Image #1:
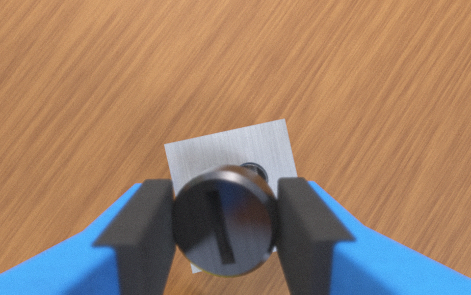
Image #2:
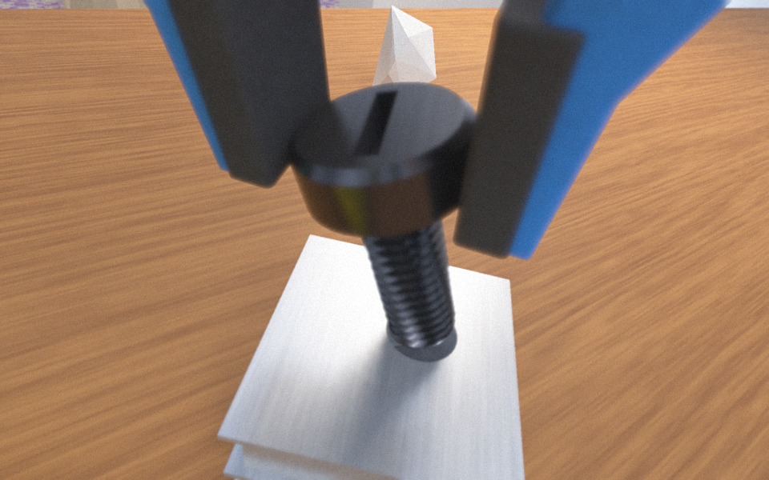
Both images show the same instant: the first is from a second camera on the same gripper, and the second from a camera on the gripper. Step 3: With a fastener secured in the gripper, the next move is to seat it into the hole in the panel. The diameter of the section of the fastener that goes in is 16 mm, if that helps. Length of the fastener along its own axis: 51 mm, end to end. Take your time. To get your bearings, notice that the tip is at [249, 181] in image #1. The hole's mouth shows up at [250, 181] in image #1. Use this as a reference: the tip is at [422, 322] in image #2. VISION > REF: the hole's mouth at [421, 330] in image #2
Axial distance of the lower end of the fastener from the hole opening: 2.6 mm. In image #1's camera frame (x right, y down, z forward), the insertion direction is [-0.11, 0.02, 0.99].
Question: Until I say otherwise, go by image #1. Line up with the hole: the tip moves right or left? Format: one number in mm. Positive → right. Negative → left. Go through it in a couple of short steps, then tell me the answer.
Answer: Tip at [249, 181], hole at [250, 181]
Gap along the axis ≈ 2.6 mm
Pushed straight in, it lands at [248, 180]
Its miss has a component of 1.2 px left
Scale that way ≈ 2.17 px/mm
Offset = 1.2 / 2.17 = 0.6 mm
=> 0.6

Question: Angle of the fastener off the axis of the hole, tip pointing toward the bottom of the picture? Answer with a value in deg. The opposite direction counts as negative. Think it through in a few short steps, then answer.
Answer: Tip at [249, 181]
50 mm back along its center line: [221, 225]
If it were straight, that would be at [279, 199]
The difference has a component of 27.3 px toward the bottom of the picture
At about 3.71 px/mm, that's 27.3 / 3.71 = 7.4 mm
Its rear end leans asin(7.4 / 50) = 9° that way, so its tip points toward the top of the picture
=> -9
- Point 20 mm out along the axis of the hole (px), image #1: [258, 186]
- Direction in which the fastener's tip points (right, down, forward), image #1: [0.20, -0.13, 0.97]
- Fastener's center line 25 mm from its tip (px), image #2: [404, 243]
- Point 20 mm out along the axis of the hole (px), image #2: [442, 269]
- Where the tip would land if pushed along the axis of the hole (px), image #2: [419, 329]

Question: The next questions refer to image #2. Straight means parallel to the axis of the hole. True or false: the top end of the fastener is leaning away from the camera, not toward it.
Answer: False

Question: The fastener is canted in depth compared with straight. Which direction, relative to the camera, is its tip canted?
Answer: Away from the camera
